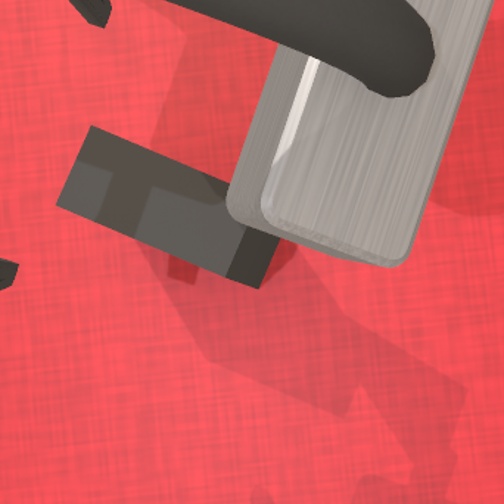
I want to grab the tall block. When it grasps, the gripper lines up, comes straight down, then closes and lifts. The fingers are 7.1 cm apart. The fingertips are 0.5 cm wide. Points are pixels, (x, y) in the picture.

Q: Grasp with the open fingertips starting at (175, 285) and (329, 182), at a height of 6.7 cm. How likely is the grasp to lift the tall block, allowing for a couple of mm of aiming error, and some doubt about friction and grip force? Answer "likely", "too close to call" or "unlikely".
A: unlikely
